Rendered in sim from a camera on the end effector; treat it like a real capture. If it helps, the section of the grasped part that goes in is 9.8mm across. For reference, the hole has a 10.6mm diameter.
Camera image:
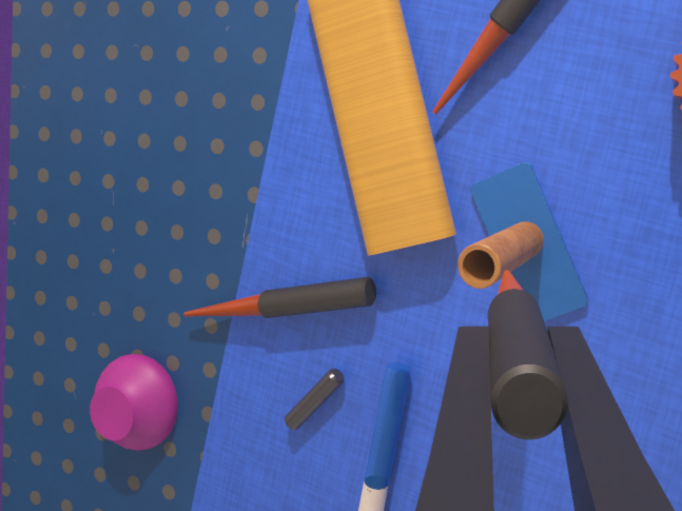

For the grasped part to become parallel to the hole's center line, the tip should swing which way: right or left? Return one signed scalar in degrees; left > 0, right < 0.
-18
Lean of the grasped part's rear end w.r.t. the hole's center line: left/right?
right
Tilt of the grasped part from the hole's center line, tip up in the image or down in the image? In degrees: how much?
1° up
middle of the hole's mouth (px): [478, 266]
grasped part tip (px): [507, 273]
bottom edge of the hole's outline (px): [478, 283]
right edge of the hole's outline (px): [494, 267]
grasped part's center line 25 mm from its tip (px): [510, 294]
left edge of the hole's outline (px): [462, 265]
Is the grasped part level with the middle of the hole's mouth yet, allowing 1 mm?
no
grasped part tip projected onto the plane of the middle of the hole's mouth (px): [515, 267]
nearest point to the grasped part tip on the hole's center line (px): [468, 272]
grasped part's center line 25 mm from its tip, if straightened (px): [480, 291]
